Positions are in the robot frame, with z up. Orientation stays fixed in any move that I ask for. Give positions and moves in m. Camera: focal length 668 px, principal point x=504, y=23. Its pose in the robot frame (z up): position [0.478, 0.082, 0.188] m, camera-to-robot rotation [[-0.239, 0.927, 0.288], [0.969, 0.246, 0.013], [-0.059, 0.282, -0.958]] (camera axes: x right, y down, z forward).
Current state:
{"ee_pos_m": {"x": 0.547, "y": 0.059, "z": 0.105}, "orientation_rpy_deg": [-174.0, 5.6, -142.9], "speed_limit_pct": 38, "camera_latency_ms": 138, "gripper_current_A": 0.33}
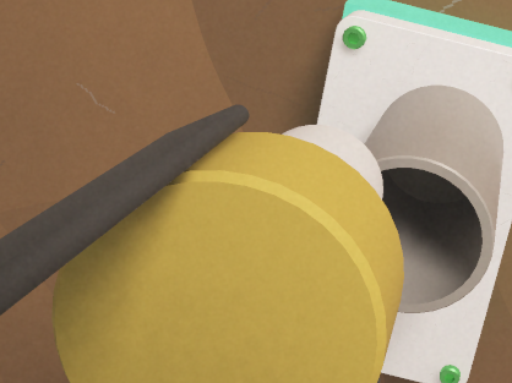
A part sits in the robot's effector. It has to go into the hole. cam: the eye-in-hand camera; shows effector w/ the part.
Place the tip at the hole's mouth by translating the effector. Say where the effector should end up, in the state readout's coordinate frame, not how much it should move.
{"x": 0.557, "y": 0.077, "z": 0.099}
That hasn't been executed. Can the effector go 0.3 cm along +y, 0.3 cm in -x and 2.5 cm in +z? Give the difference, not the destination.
{"x": -0.003, "y": 0.003, "z": 0.025}
